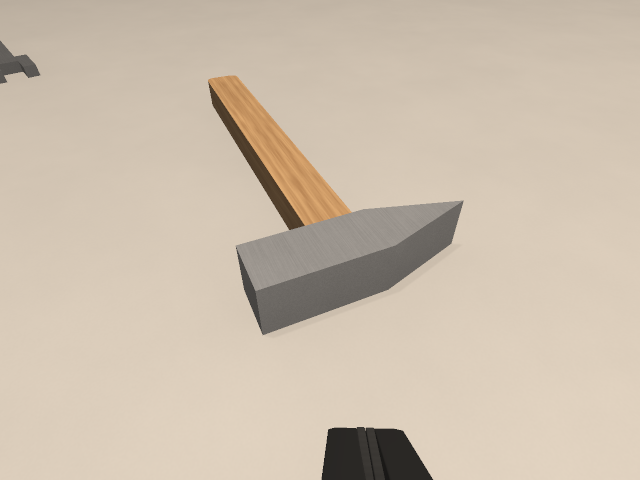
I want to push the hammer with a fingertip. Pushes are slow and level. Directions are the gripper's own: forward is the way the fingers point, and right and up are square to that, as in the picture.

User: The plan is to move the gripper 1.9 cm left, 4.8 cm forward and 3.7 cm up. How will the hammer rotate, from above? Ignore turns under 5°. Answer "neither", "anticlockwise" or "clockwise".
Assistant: clockwise
